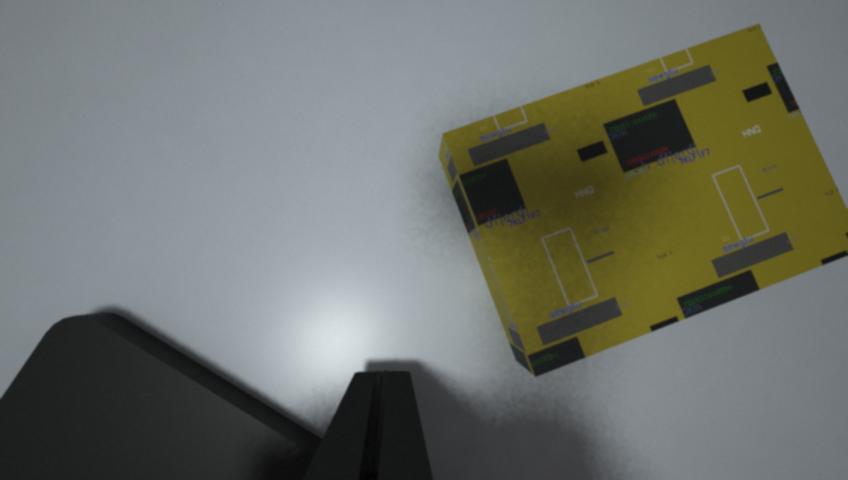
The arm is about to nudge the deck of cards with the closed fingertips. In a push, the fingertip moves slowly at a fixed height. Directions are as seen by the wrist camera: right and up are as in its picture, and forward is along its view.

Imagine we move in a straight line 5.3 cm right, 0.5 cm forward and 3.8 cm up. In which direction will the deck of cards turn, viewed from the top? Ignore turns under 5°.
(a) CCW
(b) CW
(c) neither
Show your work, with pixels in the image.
The push goes from (383, 377) to (559, 247).
In the image, it goes mostly right.
The center of mass is at (632, 198). Projected to the push's height, it's at (626, 200).
The push's line passes through the center of mass.
Pushing right, through the center of mass, slides it with almost no turn.
Answer: c

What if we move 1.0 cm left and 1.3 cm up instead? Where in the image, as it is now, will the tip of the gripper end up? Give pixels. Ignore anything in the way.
(347, 332)
